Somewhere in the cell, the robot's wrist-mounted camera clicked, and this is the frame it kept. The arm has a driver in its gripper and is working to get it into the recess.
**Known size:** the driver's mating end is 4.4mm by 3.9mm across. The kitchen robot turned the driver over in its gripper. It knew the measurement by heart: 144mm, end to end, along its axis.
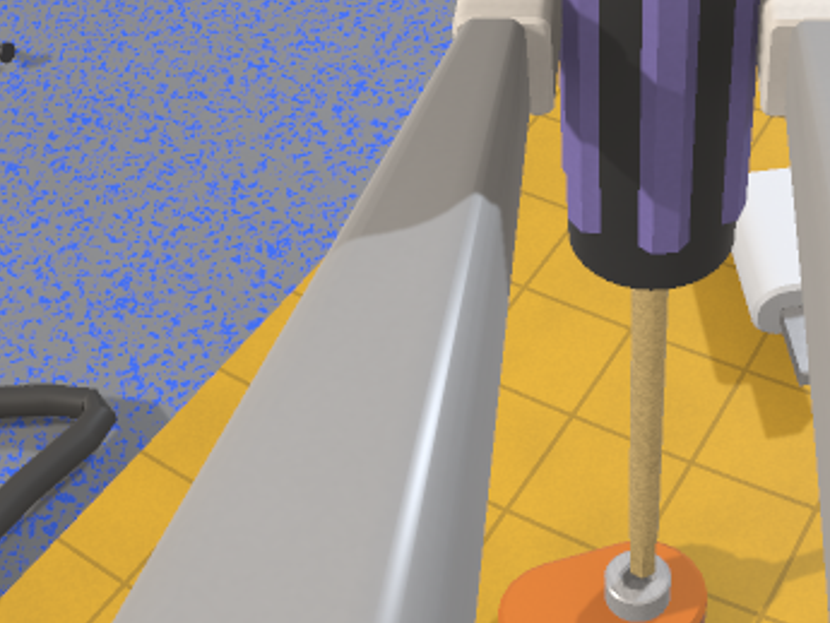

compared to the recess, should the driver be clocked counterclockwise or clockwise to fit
counterclockwise
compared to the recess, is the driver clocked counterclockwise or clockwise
clockwise
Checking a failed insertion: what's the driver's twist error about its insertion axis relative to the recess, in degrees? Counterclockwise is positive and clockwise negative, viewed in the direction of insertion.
-20°
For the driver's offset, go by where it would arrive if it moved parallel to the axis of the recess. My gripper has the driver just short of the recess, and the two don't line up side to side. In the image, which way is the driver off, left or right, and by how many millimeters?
Right, 1 mm
